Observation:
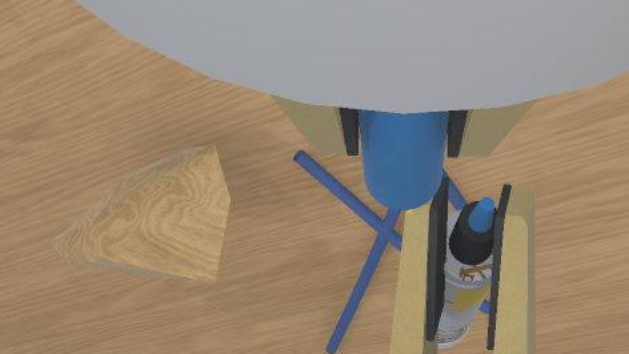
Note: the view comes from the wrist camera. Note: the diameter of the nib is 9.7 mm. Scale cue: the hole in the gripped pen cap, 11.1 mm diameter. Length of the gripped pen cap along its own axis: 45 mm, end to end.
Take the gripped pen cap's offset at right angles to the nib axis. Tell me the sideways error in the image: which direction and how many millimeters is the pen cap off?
Left, 17 mm
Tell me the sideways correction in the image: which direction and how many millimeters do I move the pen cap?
Right, 17 mm
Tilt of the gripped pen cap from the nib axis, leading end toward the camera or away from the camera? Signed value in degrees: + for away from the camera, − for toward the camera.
1
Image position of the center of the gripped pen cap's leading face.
(402, 174)
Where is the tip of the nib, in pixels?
(487, 203)
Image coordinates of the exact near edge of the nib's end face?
(485, 210)
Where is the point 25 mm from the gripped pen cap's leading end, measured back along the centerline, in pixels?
(403, 118)
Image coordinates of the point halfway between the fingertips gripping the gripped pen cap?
(403, 118)
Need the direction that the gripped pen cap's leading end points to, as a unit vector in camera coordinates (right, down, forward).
[-0.01, 0.37, 0.93]
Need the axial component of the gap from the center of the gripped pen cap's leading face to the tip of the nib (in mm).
10 mm
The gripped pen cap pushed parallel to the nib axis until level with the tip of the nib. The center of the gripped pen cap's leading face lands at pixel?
(399, 193)
